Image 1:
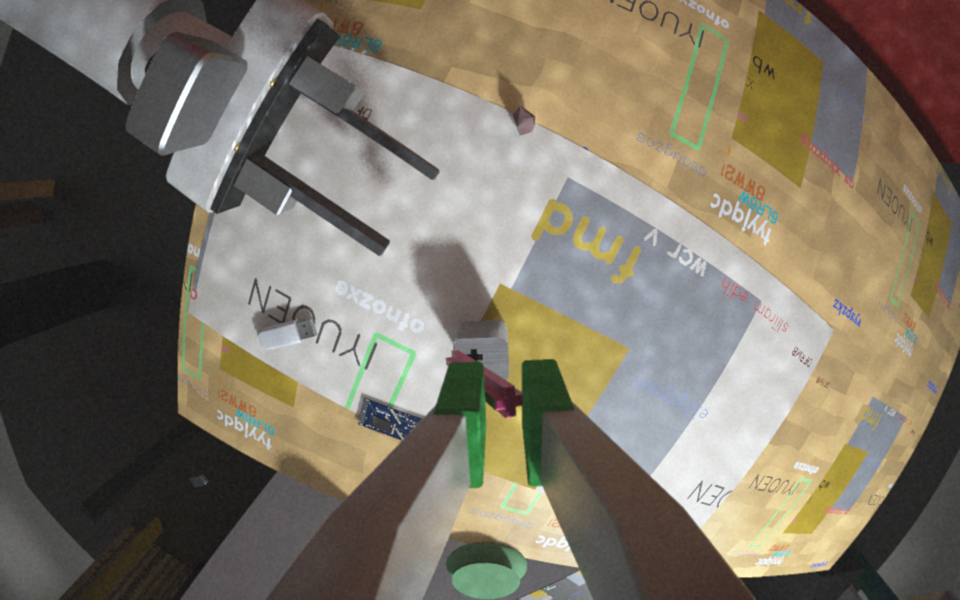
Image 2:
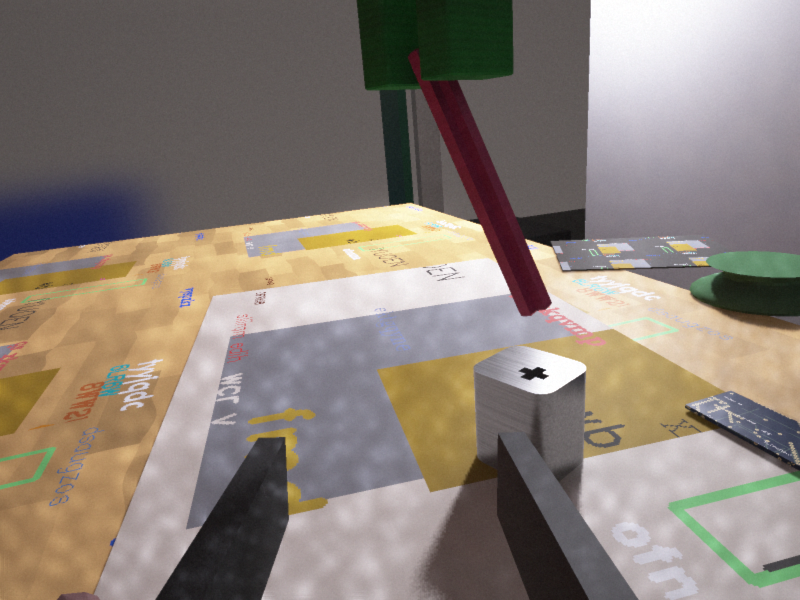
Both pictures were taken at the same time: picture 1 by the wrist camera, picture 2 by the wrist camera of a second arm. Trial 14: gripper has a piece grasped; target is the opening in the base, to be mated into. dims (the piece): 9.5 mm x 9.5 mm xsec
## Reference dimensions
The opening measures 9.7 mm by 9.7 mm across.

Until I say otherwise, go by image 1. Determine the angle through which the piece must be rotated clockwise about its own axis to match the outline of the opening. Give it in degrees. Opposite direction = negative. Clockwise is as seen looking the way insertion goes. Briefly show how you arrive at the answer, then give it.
Across its tip, its midline runs from [454, 351] to [456, 368]
Matched to the opening, that would run from [454, 351] to [456, 368]
So it's rolled about 0°
Answer: 0
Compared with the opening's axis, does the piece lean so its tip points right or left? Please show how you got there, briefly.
Tip at [455, 359]
50 mm back along its center line: [484, 383]
If it were straight, that would be at [440, 411]
The difference has a component of 37.1 px right
At about 2.83 px/mm, that's 37.1 / 2.83 = 13.1 mm
Its back end leans asin(13.1 / 50) = 15° that way, so its tip points left
Answer: Left
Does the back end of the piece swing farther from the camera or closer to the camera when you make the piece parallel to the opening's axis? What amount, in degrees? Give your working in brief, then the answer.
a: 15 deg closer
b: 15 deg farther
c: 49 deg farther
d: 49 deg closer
Tip at [455, 359]
50 mm back along its center line: [484, 383]
If it were straight, that would be at [440, 411]
The difference has a component of 32.4 px closer to the camera
At about 2.48 px/mm, that's 32.4 / 2.48 = 13.1 mm
Its back end leans asin(13.1 / 50) = 15° that way, so its tip points farther from the camera
Answer: b
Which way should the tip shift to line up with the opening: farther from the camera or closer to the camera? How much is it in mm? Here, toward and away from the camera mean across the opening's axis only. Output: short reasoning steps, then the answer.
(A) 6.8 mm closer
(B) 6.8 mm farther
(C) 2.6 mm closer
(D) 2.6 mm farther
Image 1: tip at [455, 359], opening at [474, 357]
Image 2: tip at [536, 309], opening at [533, 373]
Let g be the gap along the axis, d the offset away from image 1's camera, and s the offset to the right in image 1
s ≈ -9.0 mm
In image 1 it looks 2.7 mm out along the axis: 0.37 g + 0.93 d + 0.05 s = 2.7
In image 2 it looks 18.0 mm out along the axis: 0.9 g + 0.29 d + 0.34 s = 18.0
Solving: g = 25.6 mm, d = -6.8 mm
Answer: B
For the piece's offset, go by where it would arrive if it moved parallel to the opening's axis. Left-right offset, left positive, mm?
9.0 mm
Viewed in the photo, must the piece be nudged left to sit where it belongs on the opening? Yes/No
No
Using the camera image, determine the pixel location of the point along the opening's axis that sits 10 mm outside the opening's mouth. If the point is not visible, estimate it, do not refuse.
[472, 364]
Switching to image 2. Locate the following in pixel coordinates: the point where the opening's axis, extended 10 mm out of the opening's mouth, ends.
[533, 344]
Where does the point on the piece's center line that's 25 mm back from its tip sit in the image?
[501, 229]
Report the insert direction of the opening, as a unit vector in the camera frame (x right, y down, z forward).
[0.08, 0.95, 0.31]
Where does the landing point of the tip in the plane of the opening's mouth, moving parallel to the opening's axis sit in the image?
[536, 390]
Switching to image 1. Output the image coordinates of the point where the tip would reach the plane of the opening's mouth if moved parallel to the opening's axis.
[460, 342]
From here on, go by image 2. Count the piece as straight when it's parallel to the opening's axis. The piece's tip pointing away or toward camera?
toward
